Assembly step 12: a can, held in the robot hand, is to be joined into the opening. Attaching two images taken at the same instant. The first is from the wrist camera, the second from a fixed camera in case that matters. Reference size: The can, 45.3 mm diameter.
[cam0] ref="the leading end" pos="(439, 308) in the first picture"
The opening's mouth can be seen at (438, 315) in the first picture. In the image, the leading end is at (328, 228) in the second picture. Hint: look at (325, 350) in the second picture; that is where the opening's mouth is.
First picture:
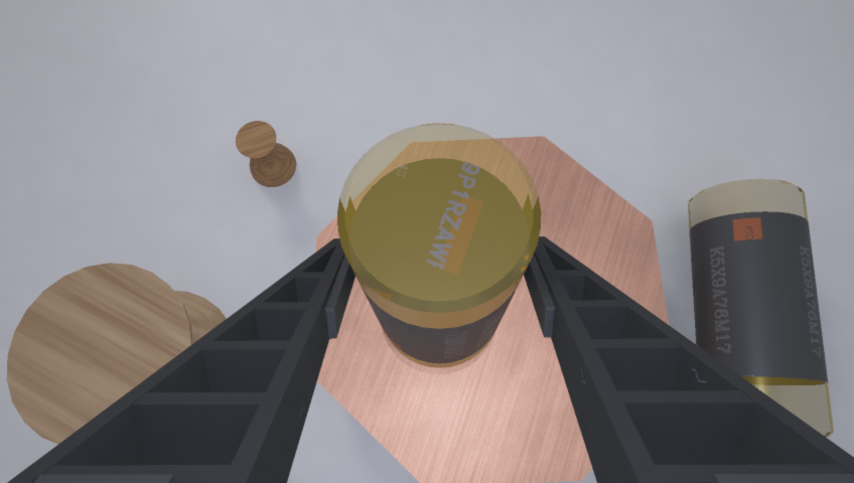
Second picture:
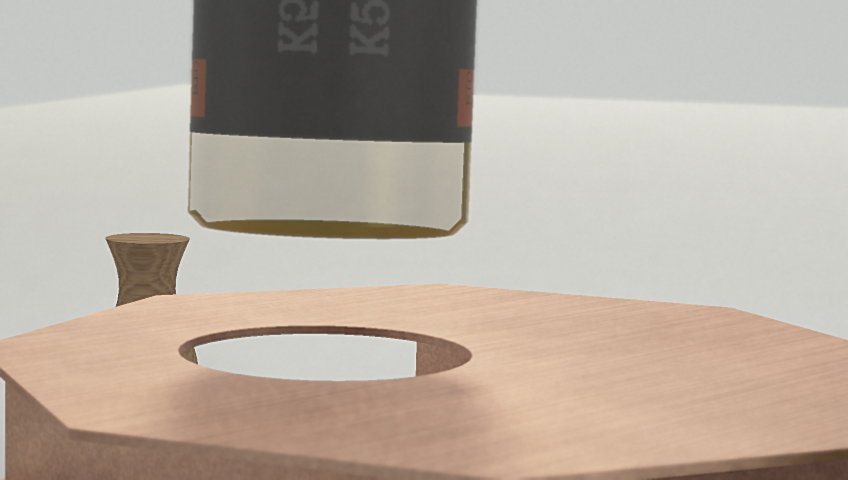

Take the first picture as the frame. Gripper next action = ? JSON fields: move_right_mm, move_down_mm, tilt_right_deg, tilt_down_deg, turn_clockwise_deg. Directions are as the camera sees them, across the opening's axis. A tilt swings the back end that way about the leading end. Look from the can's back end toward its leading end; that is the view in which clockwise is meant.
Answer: {"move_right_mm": -0.2, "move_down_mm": -0.5, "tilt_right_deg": 1, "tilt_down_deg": 3, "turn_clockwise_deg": 0}
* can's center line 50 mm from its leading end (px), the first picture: (439, 271)
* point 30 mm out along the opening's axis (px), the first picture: (439, 302)
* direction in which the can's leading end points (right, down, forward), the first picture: [0.02, 0.33, 0.94]
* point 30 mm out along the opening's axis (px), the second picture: (329, 168)
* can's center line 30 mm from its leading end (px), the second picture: (334, 42)
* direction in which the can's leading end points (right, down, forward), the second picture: [-0.04, 1.00, 0.07]
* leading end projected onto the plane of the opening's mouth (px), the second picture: (325, 351)
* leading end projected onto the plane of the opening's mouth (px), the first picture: (439, 316)
